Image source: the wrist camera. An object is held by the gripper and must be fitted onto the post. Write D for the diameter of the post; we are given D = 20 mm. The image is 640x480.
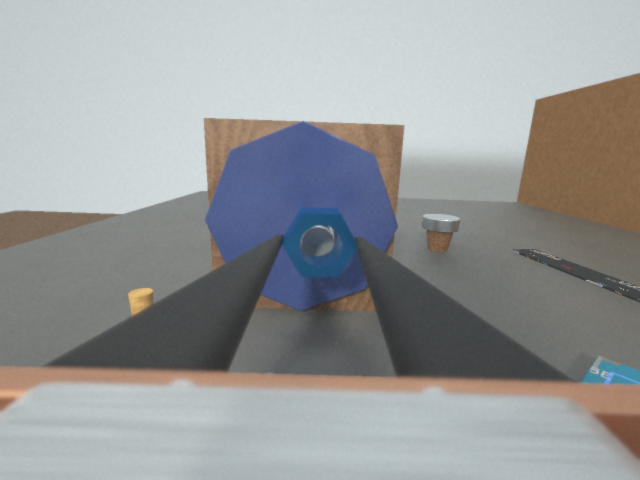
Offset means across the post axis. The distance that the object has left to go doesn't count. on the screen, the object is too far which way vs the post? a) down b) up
b
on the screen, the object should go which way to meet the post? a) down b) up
a
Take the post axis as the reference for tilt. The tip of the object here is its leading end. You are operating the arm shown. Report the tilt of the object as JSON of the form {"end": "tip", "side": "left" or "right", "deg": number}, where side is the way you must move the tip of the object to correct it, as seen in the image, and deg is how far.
{"end": "tip", "side": "right", "deg": 6}
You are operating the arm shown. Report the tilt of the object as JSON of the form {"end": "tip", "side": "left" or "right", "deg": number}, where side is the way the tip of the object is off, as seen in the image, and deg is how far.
{"end": "tip", "side": "left", "deg": 6}
